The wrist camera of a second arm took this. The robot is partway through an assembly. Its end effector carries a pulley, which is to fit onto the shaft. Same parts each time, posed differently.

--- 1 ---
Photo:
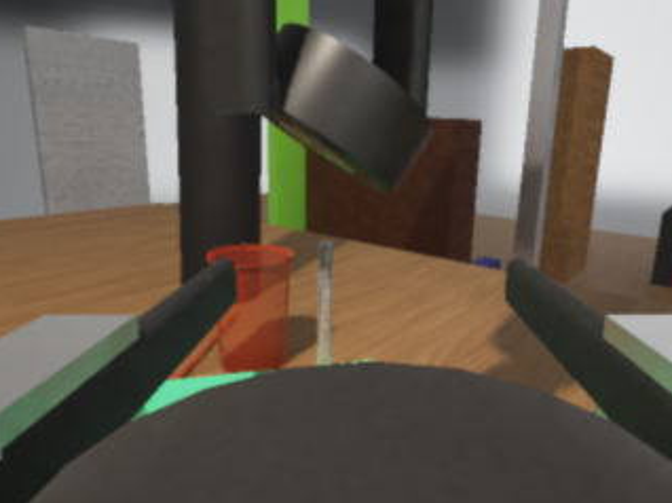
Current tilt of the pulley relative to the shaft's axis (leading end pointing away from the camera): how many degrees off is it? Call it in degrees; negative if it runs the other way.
-8.8
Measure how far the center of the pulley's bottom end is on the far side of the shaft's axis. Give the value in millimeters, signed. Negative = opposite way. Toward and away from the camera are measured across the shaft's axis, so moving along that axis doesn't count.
2.0
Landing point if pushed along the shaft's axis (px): (316, 239)
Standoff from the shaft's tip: 21.0 mm

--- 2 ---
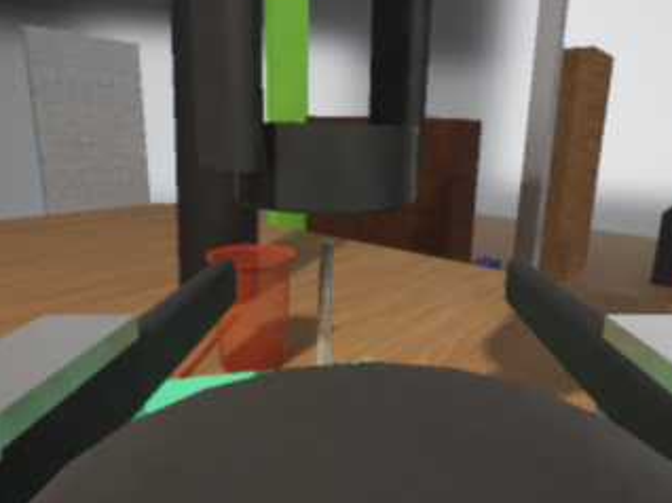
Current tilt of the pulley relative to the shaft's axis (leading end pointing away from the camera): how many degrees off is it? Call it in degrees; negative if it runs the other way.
0.0
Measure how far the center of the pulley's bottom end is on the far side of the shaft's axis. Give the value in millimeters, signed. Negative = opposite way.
0.0
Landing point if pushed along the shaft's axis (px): (325, 241)
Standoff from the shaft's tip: 9.6 mm

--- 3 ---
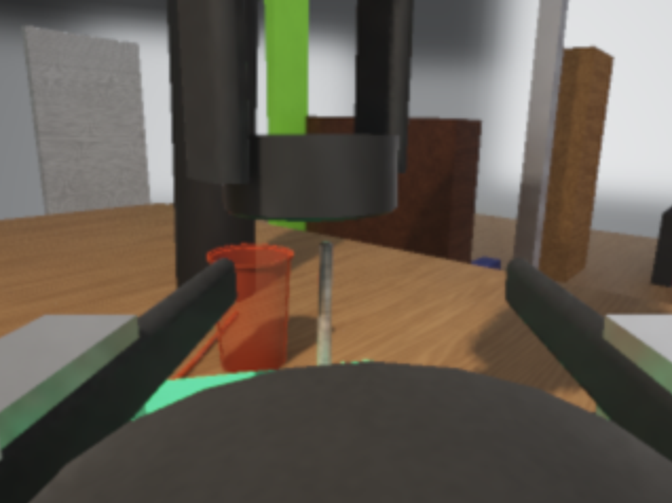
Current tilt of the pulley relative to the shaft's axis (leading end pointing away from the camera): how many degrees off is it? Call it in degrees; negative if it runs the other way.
-1.8
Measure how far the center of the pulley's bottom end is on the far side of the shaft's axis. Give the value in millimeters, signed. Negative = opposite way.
4.0
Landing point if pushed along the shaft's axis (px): (312, 237)
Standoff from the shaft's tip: 6.9 mm

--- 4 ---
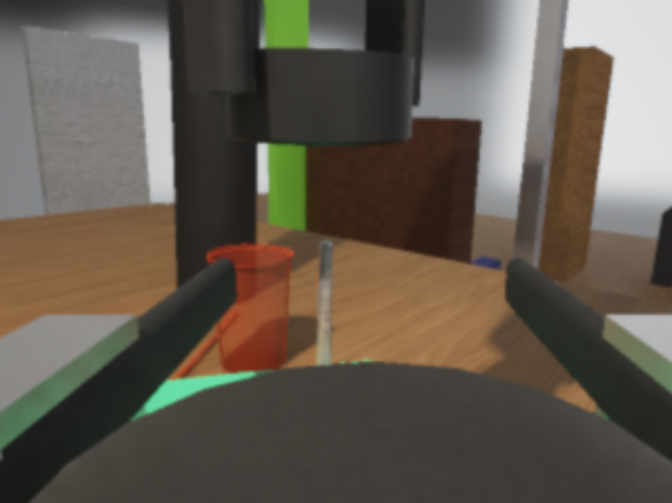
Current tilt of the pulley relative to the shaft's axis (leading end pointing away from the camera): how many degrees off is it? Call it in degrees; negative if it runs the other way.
2.9
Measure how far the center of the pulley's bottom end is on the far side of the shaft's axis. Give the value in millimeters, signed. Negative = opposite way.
1.4
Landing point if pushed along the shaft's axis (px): (320, 240)
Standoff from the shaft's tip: 23.1 mm

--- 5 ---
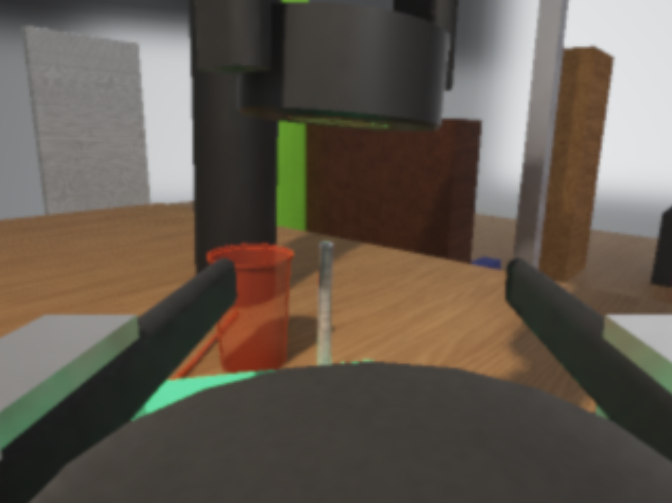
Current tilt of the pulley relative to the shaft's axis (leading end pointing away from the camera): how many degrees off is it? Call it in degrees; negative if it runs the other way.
-2.6
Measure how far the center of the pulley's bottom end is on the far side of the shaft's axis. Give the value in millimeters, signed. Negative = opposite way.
-9.8
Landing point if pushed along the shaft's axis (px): (338, 252)
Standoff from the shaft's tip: 26.5 mm

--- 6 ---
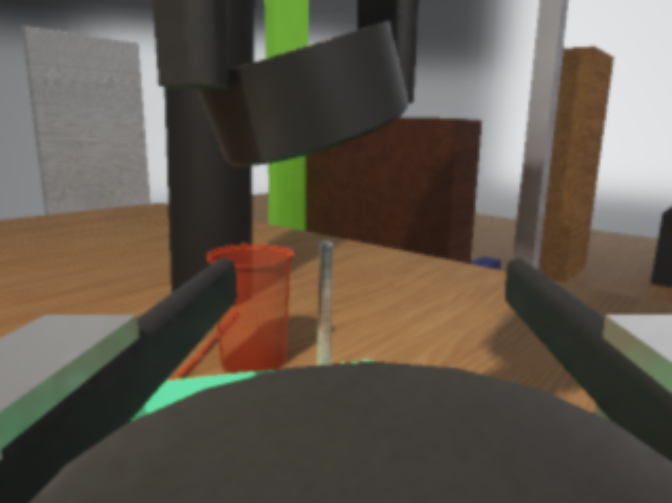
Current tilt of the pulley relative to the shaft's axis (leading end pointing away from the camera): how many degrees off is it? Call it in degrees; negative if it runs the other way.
8.8
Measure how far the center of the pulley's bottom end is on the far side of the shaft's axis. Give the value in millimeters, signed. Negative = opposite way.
-3.9
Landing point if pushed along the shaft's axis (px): (317, 245)
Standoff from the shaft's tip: 24.2 mm

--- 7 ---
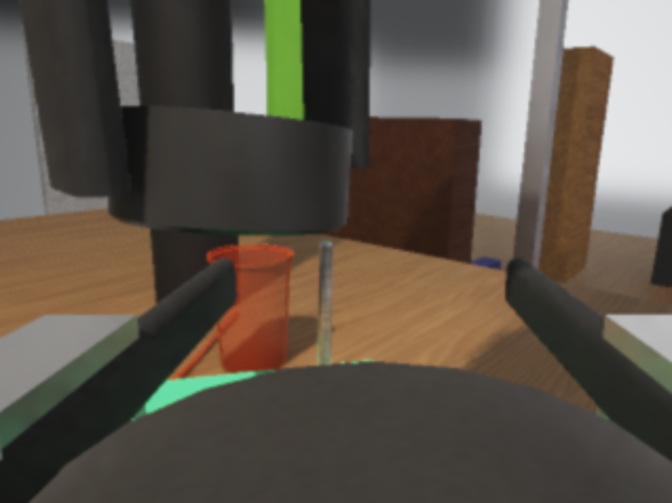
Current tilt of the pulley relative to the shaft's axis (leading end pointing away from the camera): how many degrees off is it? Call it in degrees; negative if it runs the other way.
-4.4
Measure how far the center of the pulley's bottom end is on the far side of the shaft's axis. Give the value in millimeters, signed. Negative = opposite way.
-22.8
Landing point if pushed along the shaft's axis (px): (236, 270)
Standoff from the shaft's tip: 9.2 mm

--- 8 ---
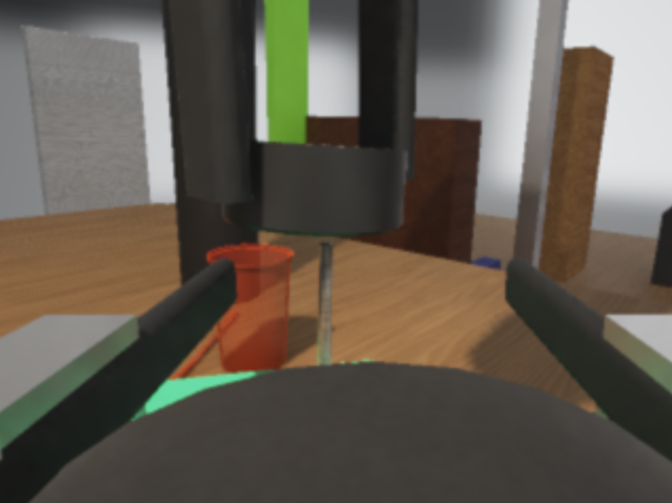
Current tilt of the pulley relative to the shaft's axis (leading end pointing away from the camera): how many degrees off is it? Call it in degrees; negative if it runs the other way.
-2.0
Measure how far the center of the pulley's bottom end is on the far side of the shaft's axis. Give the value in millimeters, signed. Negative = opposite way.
-1.3
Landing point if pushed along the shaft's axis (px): (313, 243)
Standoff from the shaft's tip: 5.1 mm
